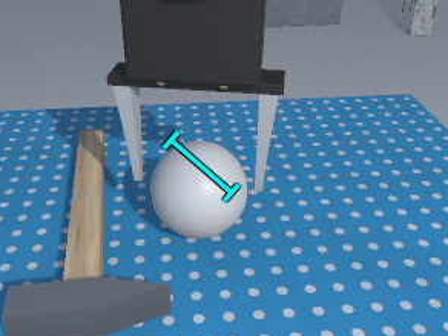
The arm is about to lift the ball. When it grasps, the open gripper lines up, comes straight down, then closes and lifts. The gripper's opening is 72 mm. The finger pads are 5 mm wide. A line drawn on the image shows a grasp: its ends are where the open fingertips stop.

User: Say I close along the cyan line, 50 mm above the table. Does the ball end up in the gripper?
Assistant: No
